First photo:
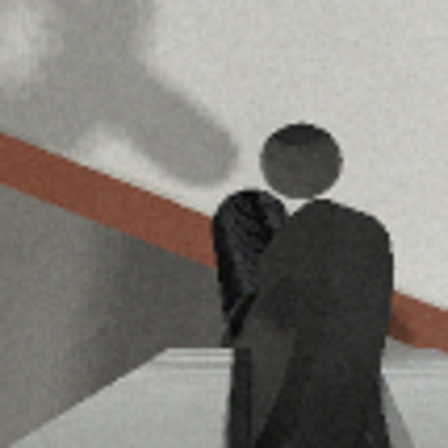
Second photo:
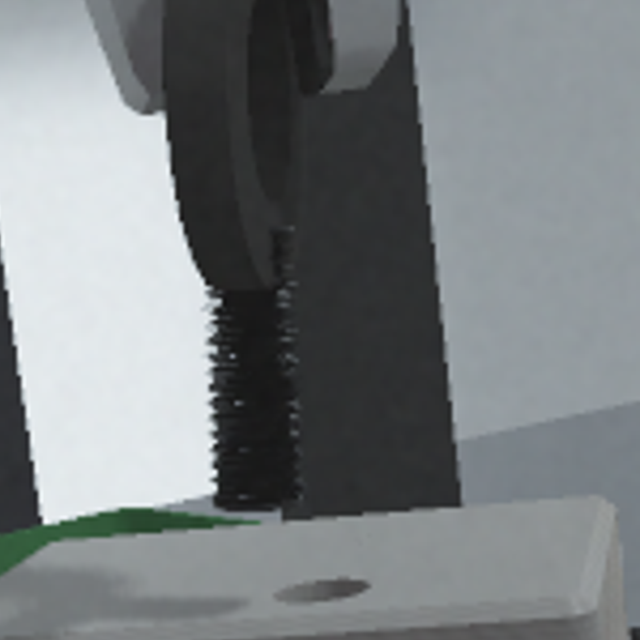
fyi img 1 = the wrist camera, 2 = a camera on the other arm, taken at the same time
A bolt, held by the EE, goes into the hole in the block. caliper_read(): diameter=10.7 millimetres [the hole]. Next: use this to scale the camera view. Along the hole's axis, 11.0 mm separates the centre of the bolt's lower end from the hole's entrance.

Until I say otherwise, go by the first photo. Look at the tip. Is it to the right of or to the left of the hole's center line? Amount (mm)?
Left, 6.5 mm
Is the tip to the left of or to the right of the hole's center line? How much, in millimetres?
Left, 6.5 mm
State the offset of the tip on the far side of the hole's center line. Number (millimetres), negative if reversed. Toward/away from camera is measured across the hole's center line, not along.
3.8
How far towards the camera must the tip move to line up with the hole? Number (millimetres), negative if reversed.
3.8
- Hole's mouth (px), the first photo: [300, 162]
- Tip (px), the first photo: [250, 223]
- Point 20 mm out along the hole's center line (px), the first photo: [304, 223]
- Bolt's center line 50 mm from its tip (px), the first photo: [290, 425]
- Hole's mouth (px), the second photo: [321, 590]
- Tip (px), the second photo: [258, 505]
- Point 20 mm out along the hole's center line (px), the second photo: [299, 407]
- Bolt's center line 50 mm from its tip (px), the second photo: [237, 9]
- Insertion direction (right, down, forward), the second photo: [0.13, 0.97, 0.19]
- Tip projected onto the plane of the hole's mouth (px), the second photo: [271, 607]
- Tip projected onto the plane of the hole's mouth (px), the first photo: [251, 190]
